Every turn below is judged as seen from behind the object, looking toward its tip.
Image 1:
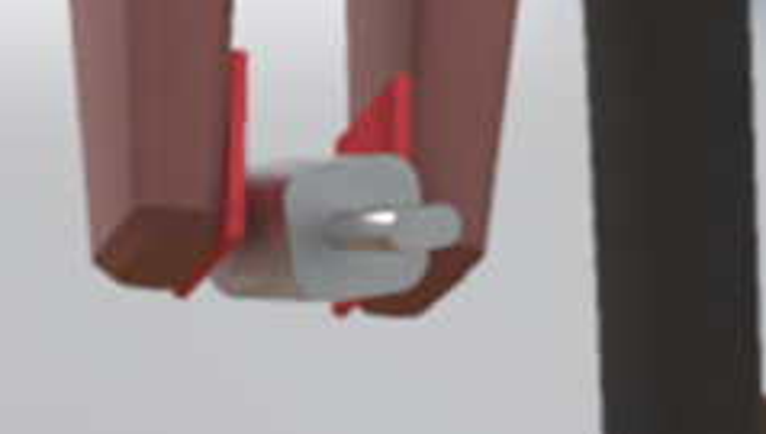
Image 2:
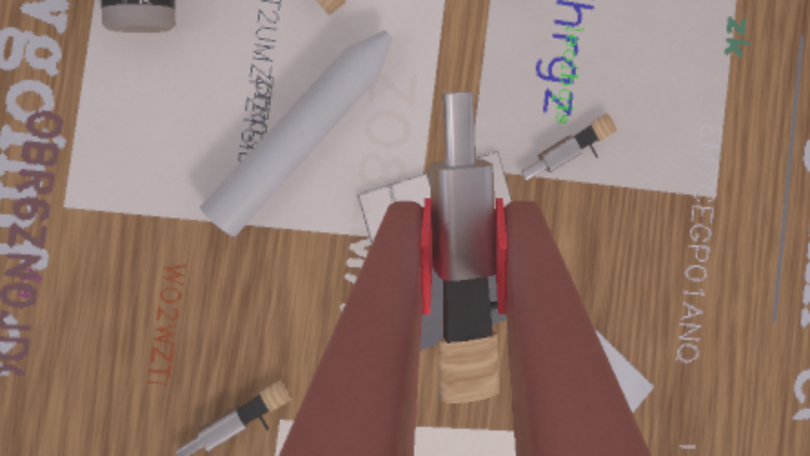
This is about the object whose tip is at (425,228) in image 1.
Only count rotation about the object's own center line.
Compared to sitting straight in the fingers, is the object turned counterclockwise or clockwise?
clockwise
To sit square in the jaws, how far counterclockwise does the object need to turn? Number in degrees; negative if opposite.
15
